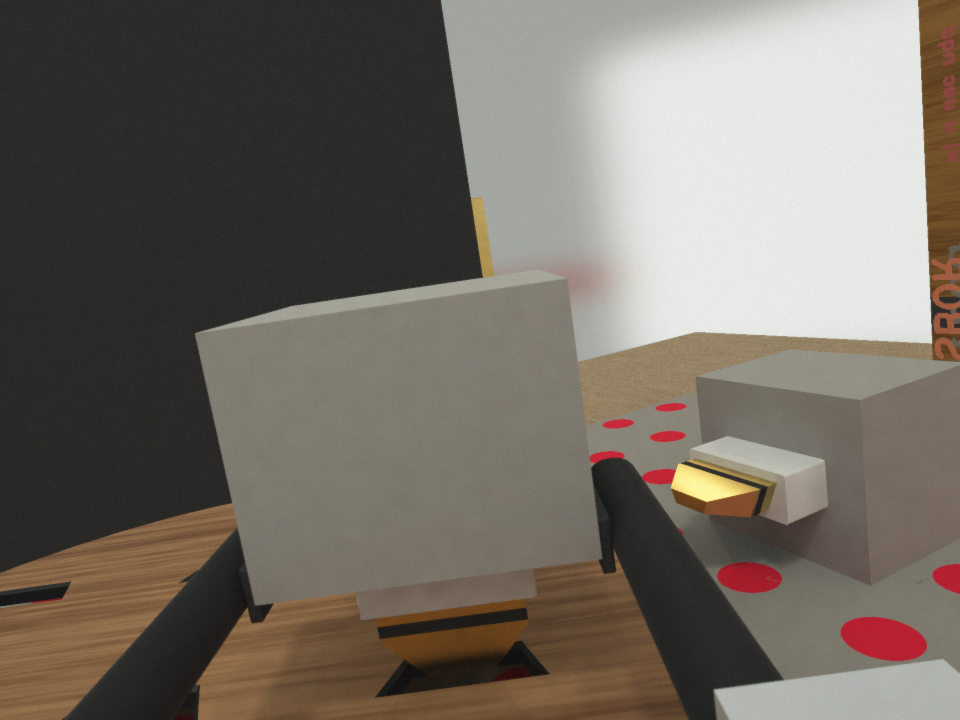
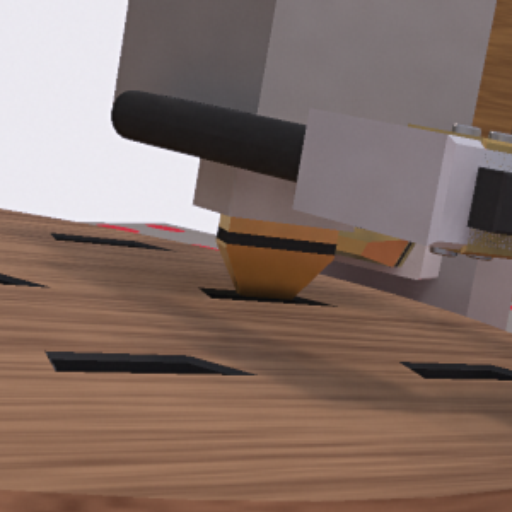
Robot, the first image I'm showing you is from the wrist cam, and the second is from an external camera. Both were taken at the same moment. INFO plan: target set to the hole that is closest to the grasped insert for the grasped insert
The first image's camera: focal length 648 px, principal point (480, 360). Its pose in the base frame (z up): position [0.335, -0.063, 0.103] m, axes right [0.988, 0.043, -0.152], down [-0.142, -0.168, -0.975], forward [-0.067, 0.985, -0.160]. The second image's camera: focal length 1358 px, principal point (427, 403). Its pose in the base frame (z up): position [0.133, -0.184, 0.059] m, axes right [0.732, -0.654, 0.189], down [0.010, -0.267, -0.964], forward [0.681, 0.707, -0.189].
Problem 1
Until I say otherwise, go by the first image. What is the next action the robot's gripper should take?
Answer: It's lined up and straight, so guide it straight in.
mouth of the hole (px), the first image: (463, 666)
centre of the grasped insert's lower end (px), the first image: (462, 666)
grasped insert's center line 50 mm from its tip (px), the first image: (425, 441)
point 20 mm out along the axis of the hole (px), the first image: (448, 579)
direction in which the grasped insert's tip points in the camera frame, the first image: [0.15, 0.98, 0.16]
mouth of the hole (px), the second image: (261, 296)
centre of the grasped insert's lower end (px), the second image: (261, 296)
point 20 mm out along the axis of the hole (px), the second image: (276, 208)
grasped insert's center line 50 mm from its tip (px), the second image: (301, 71)
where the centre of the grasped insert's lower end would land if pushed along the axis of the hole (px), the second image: (261, 297)
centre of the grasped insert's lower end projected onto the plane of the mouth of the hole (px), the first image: (462, 666)
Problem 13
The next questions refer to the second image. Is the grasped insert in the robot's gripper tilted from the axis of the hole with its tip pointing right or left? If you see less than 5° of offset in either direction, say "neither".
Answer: neither
